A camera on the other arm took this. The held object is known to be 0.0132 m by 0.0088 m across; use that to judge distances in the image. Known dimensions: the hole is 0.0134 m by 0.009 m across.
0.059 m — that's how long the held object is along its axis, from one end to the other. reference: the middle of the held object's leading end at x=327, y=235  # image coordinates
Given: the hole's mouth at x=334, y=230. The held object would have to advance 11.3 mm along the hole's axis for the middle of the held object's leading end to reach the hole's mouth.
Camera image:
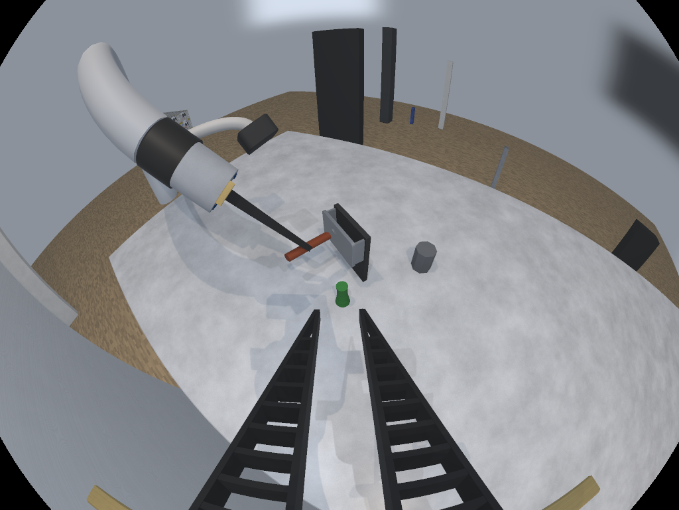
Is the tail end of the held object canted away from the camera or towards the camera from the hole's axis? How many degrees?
Towards, 11°

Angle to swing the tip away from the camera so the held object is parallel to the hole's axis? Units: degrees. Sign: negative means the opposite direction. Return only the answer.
-11

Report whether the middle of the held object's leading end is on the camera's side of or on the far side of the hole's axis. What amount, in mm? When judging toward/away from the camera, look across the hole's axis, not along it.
Unclear from this view: probably between 8 mm to the camera's side and 9 mm to the far side. A closer look or another angle would help.

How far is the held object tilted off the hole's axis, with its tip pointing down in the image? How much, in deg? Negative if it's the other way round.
-5

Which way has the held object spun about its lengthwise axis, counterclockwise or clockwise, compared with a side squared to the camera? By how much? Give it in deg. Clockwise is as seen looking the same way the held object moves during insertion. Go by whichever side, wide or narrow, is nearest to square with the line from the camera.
Unclear from this view: somewhere between 34° clockwise and 10° counterclockwise. A closer look or another angle would help.

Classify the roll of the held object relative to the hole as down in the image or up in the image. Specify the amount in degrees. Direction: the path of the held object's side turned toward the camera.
Unclear from this view: probably between 35° up and 8° down. I'd look again from closer, or from another side.

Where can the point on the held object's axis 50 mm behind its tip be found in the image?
x=294, y=254

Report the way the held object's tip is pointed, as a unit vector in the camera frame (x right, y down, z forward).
[0.75, -0.46, 0.48]

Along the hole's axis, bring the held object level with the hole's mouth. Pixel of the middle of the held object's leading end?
x=335, y=231
